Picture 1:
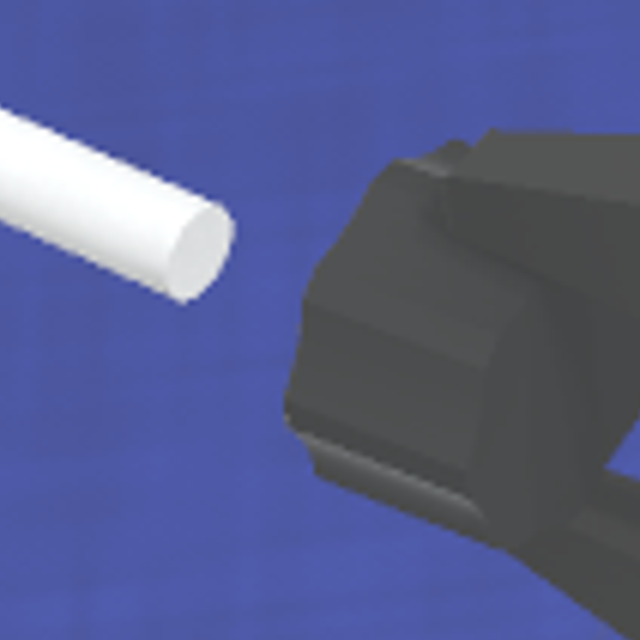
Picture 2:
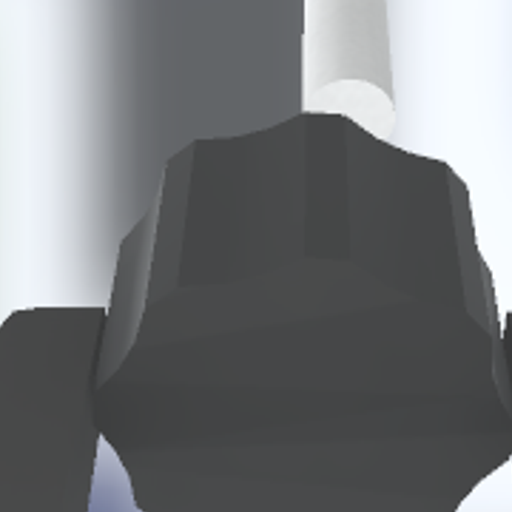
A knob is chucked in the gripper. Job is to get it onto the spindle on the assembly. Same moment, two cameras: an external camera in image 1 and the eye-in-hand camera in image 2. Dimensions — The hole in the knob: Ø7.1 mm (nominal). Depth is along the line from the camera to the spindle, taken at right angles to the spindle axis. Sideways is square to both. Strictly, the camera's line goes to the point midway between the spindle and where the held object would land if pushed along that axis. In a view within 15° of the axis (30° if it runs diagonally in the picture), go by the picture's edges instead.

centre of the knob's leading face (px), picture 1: (389, 307)
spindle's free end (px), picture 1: (199, 253)
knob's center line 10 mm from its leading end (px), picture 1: (514, 356)
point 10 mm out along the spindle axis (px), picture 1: (315, 304)
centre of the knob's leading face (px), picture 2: (304, 268)
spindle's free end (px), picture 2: (349, 118)
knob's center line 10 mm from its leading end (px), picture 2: (304, 372)
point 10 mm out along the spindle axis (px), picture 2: (352, 202)
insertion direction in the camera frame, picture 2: [0.04, -0.64, 0.77]
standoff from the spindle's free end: 17 mm
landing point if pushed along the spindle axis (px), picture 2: (305, 119)
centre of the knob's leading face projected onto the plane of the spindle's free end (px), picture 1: (192, 220)
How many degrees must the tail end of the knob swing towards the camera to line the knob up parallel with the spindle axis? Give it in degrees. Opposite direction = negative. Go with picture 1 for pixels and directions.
2
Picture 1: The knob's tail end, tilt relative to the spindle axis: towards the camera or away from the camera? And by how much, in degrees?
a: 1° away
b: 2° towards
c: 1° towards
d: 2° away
d
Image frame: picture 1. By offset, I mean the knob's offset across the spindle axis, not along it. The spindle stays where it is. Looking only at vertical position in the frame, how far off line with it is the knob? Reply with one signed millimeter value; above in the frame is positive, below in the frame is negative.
+2 mm
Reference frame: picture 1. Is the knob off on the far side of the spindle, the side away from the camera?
No
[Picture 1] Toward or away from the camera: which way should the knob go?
Away from the camera
